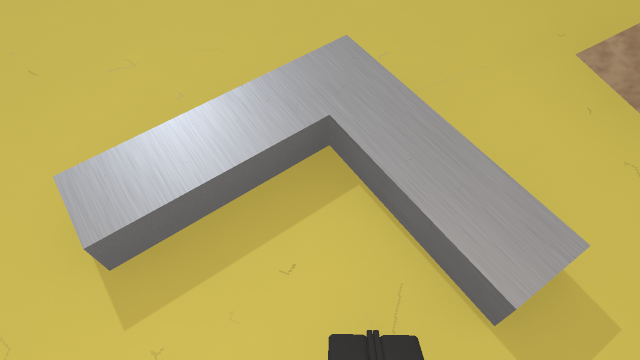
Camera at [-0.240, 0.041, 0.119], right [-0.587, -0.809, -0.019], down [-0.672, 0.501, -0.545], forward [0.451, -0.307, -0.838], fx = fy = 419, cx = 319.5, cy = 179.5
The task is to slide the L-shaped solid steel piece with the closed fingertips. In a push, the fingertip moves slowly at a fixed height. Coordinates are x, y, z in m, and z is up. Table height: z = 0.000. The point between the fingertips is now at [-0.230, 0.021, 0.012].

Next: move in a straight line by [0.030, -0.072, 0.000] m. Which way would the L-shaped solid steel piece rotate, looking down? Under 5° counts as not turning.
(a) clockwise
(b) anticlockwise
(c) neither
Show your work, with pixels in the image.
The push goes from [371, 351] to [482, 135].
In the image, it goes mostly up.
The center of mass is at [319, 158]. Projected to the push's height, it's at [319, 151].
The push's line passes right of the center of mass.
Pushing up, right of the center of mass, turns it counterclockwise.
Answer: b
